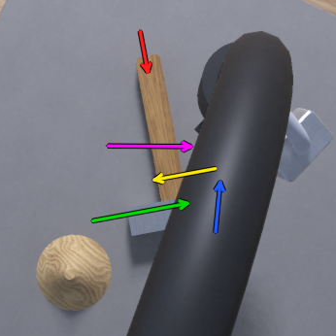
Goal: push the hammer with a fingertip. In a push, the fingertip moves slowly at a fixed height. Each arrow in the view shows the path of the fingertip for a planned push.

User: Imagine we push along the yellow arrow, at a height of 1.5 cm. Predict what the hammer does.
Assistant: It slides, and turns counterclockwise by about 40° (seen from above).
